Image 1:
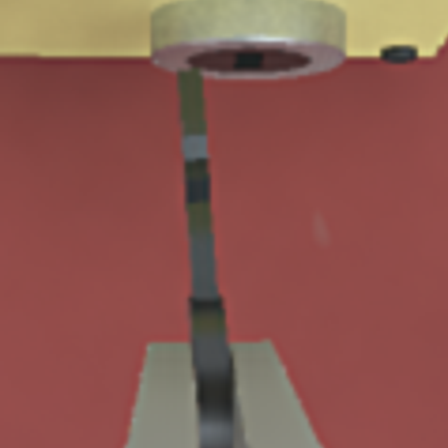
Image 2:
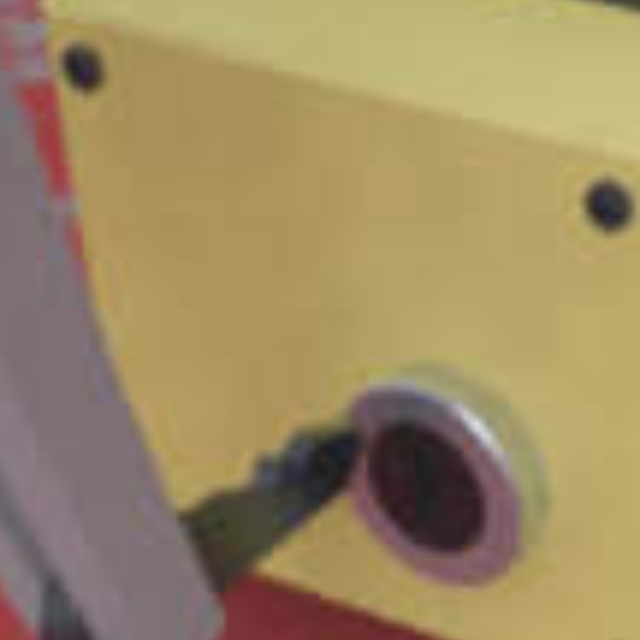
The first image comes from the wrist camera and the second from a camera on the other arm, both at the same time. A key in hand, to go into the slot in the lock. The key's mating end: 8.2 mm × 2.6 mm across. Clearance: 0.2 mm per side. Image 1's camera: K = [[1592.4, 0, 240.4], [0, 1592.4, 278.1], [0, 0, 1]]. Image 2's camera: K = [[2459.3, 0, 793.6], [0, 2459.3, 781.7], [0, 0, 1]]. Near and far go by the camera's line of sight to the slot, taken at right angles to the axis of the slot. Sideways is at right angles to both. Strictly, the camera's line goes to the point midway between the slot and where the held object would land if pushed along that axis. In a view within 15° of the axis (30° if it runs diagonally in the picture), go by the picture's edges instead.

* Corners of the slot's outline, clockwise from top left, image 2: [409, 445], [435, 453], [442, 531], [416, 523]
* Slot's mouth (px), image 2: [425, 488]

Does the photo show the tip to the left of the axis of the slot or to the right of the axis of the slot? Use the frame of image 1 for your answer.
Left

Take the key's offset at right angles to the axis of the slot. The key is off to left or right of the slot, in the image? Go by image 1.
Left
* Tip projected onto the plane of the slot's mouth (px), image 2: [365, 423]
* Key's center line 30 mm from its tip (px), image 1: [207, 345]

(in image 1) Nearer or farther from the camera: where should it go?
farther

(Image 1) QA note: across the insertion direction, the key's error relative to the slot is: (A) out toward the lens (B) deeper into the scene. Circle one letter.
A

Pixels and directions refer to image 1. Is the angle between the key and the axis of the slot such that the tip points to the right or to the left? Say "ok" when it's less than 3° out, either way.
Left

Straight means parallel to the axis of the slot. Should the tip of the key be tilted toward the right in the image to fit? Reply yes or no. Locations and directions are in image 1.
yes

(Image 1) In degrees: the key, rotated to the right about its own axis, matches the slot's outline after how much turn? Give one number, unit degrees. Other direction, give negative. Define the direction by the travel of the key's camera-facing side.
-2
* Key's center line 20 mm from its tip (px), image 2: [227, 534]
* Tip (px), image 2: [351, 432]
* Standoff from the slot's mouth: 2 mm
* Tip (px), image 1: [189, 70]
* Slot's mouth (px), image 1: [248, 61]
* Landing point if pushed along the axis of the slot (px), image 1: [189, 51]
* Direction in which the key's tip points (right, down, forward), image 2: [0.43, -0.56, 0.71]
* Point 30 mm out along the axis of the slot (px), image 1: [249, 327]
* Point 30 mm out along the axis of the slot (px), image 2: [223, 638]

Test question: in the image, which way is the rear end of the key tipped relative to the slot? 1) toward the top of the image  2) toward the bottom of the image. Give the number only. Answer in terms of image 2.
2
